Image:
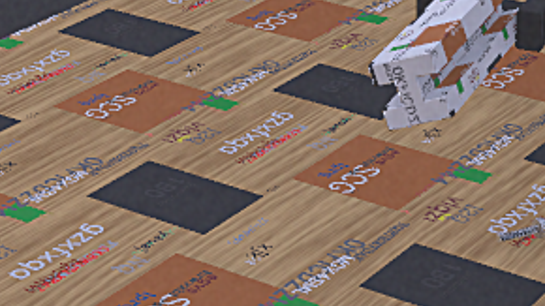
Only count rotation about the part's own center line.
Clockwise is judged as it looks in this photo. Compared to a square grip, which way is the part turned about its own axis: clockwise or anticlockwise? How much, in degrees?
21° anticlockwise
